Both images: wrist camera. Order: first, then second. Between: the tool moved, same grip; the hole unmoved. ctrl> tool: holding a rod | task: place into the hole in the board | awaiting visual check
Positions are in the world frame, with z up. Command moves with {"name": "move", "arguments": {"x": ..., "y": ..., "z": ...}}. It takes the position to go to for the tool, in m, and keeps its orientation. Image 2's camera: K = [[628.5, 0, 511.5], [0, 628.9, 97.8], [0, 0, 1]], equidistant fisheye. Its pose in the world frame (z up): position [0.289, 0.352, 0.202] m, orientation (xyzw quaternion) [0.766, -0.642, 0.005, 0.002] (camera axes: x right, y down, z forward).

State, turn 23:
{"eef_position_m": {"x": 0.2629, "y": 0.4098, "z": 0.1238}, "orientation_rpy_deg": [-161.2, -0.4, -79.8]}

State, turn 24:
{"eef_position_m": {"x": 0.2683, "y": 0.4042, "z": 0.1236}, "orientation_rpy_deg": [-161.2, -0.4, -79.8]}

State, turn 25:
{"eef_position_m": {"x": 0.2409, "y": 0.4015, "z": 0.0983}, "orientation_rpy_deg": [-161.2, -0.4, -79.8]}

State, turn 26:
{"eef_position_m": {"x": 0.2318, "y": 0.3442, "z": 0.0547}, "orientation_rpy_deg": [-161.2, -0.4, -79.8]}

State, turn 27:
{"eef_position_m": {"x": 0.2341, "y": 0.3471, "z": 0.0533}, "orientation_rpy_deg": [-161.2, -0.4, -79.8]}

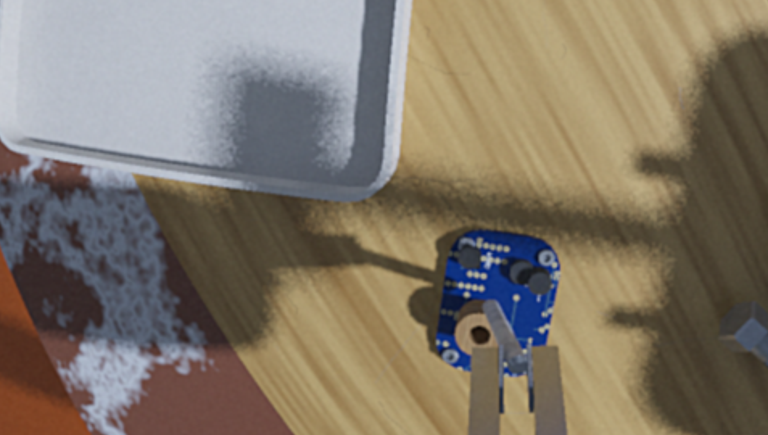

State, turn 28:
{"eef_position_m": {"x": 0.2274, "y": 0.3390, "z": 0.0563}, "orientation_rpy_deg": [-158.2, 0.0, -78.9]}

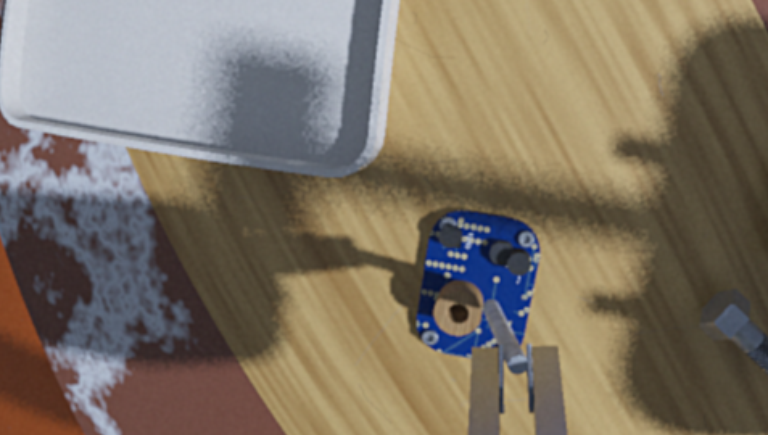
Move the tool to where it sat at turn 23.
{"name": "move", "arguments": {"x": 0.2629, "y": 0.4098, "z": 0.1238}}
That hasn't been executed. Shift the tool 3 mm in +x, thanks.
{"name": "move", "arguments": {"x": 0.2304, "y": 0.3390, "z": 0.0563}}
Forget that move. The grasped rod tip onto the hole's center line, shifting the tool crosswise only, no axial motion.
{"name": "move", "arguments": {"x": 0.2221, "y": 0.3485, "z": 0.0563}}
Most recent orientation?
[-158.2, 0.0, -78.9]
